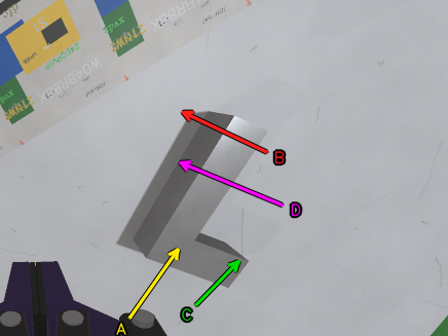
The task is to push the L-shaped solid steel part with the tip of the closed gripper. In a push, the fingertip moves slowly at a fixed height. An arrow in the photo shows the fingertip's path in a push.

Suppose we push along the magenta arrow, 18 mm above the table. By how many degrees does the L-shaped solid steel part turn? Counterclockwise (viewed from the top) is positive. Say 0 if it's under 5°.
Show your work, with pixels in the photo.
The push goes from [281, 204] to [180, 162].
In the photo, it goes mostly left.
The center of mass is at [194, 212]. Projected to the push's height, it's at [197, 215].
The push's line passes above the center of mass.
Pushing left, above the center of mass, turns it counterclockwise.
Answer: 38
